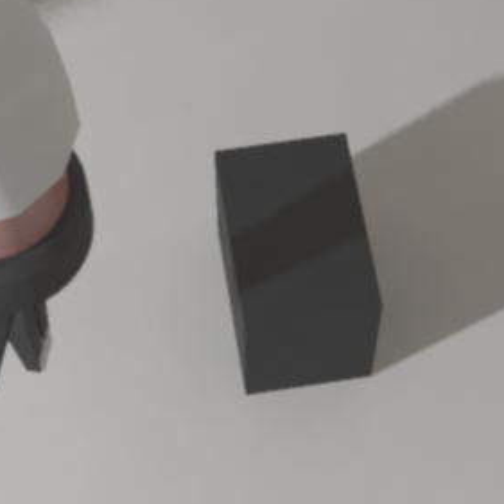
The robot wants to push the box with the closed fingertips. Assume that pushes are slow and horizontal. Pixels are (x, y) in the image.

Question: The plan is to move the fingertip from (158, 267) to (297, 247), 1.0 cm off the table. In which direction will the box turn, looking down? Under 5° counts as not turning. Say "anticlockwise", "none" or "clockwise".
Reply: clockwise
